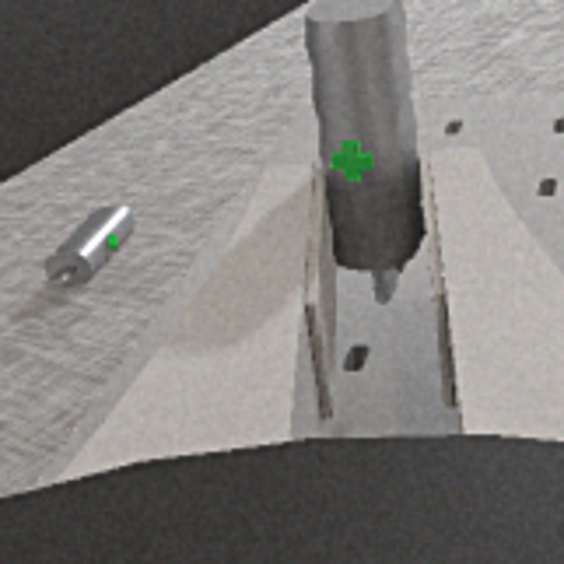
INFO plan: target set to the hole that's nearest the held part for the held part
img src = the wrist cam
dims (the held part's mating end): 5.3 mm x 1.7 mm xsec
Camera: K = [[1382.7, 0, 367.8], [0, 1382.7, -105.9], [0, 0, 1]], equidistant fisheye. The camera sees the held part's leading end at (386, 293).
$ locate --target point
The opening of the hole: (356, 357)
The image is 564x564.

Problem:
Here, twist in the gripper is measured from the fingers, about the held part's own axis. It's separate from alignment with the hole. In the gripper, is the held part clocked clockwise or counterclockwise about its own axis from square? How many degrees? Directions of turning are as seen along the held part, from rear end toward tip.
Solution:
Hard to tell from this view: somewhere between 24° clockwise and 11° counterclockwise. A closer look or another angle would help.
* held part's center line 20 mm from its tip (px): (368, 129)
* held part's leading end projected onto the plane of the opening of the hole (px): (394, 357)

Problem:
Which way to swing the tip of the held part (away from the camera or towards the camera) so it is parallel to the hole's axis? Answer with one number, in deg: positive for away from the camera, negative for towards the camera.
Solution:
0

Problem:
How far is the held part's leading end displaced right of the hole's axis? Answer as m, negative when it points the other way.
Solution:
0.0043

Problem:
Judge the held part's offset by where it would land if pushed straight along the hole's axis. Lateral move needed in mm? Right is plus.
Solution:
-4.3 mm

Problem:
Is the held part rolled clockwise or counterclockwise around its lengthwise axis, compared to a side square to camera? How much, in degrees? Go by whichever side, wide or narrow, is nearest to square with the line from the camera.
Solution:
Can't tell exactly from this view: probably between 35° clockwise and 0°. A closer look or another angle would help.

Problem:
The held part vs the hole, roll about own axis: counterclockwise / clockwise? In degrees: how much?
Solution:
Can't tell exactly from this view: somewhere between 29° clockwise and 5° counterclockwise. A closer look or another angle would help.

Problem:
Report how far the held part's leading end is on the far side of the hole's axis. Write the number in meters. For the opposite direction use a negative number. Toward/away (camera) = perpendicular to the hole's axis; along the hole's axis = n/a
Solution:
-0.0010
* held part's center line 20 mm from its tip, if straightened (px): (368, 129)
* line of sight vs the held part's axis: 61°
